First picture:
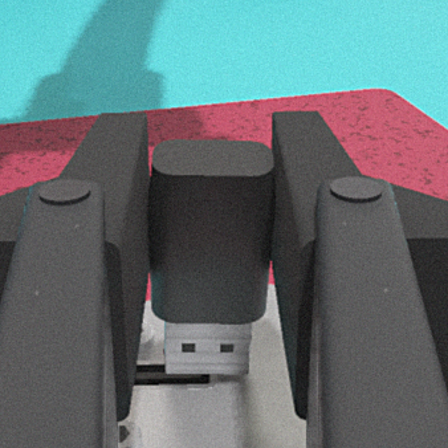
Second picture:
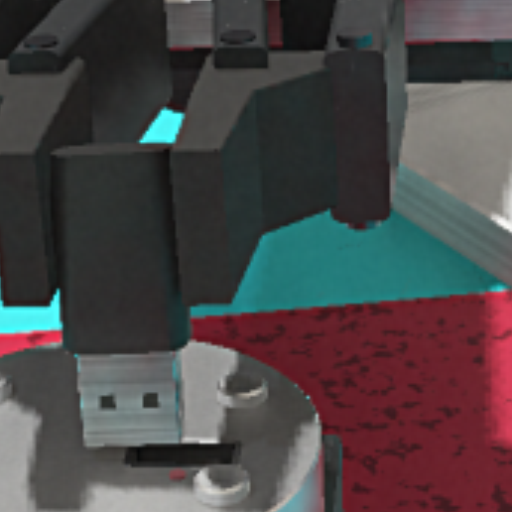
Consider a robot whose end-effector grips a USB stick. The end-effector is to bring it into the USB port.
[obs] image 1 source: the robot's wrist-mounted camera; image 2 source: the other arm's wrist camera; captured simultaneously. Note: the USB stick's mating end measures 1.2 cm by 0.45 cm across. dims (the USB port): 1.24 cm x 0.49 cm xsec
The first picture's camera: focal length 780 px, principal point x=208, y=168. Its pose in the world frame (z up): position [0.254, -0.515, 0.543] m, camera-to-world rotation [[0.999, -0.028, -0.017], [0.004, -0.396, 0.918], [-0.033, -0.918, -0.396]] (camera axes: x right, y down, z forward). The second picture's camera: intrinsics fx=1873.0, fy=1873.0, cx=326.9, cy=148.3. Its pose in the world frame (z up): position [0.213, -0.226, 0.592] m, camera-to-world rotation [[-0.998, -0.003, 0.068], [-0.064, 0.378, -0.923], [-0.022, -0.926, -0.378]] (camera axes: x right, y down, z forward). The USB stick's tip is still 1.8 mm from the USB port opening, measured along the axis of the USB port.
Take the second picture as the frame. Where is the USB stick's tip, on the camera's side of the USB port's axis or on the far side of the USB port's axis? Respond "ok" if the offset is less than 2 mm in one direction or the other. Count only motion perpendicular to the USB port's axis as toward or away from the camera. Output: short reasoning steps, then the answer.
The second picture: leading end at x=135, y=440, USB port at x=183, y=453
The first picture: leading end at x=206, y=362, USB port at x=167, y=374
Let g be the gap along the axis, d the offset away from the second picture's camera, and s the offset to the right in the second picture
s ≈ -5.7 mm
In the second picture it looks 2.0 mm out along the axis: 0.86 g + 0.52 d + 0.01 s = 2.0
In the first picture it looks 1.2 mm out along the axis: 0.79 g - 0.61 d - 0.05 s = 1.2
Solving: g = 1.9 mm, d = 0.9 mm
Final answer: ok

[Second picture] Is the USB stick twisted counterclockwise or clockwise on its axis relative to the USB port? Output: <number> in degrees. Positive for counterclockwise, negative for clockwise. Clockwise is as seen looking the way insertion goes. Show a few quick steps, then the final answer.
Across its leading end, its midline runs from x=87, y=442 to x=184, y=438
Matched to the USB port, that would run from x=87, y=442 to x=184, y=439
So it's rolled about 0°
Final answer: 0

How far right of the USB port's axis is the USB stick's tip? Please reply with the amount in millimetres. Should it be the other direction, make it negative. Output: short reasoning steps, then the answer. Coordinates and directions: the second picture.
Leading end at x=135, y=440, USB port at x=183, y=453
Gap along the axis ≈ 1.8 mm
Pushed straight in, it lands at x=136, y=453
Its miss has a component of 46.5 px left
Scale that way ≈ 8.18 px/mm
Offset = 46.5 / 8.18 = 5.7 mm
Final answer: -5.7

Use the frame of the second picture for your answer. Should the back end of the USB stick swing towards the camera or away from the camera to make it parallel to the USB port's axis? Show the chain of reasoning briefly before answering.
If it were straight, the USB stick would be seen about 59° from end-on
It's seen about 72° from end-on
Its back end leans 72 - 59 = 13° away from the camera, so its leading end points towards the camera
Final answer: Towards

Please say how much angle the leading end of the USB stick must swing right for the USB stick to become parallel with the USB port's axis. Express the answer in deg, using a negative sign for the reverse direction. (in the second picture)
-1

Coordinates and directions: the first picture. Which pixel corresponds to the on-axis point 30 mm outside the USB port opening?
x=155, y=187

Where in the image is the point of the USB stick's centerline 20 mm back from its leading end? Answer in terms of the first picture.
x=209, y=260

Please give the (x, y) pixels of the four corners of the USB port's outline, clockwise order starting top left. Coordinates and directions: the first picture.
x=127, y=364, x=210, y=362, x=210, y=384, x=123, y=386

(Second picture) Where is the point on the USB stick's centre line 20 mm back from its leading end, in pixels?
x=122, y=282

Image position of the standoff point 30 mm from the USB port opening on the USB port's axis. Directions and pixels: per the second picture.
x=170, y=231

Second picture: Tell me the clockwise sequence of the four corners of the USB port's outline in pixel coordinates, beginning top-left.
x=136, y=442, x=235, y=443, x=231, y=464, x=130, y=463

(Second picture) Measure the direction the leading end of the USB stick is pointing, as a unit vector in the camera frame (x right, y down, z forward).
[0.06, 0.98, 0.17]

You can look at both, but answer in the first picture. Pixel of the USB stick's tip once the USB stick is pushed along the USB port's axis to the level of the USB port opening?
x=207, y=372

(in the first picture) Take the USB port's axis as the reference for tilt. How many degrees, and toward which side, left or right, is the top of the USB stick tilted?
2 degrees, right

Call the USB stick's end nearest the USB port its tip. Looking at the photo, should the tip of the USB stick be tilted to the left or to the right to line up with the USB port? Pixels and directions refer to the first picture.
To the right.
